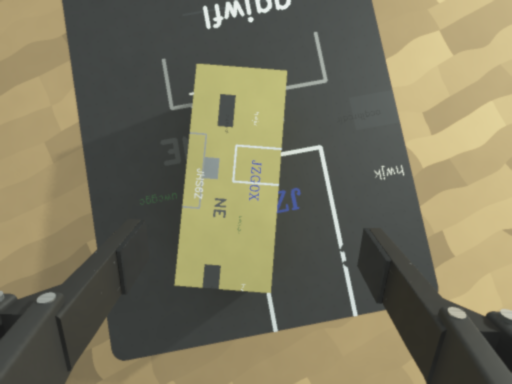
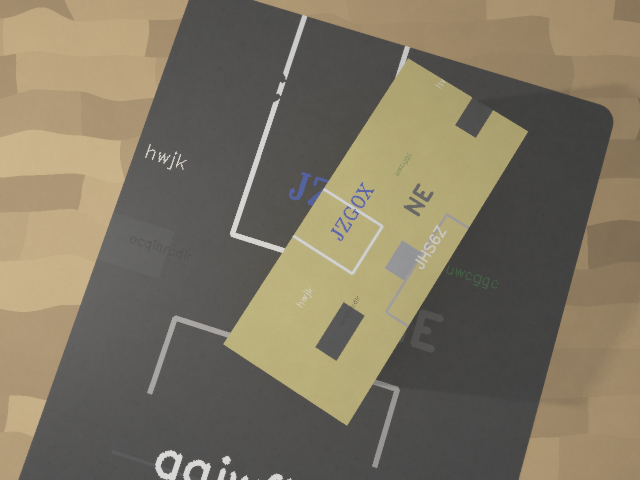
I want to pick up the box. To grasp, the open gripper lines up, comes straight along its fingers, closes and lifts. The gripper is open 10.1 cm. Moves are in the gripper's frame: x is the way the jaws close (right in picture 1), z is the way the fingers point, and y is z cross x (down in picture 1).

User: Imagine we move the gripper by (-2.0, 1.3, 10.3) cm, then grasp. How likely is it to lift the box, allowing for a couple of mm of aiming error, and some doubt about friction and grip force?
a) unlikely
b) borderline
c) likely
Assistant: b
